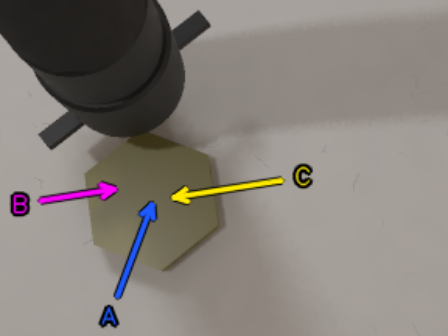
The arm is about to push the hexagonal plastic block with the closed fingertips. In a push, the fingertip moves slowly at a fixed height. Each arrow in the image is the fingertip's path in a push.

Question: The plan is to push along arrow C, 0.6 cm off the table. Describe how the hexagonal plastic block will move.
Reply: It slides along with almost no turn.
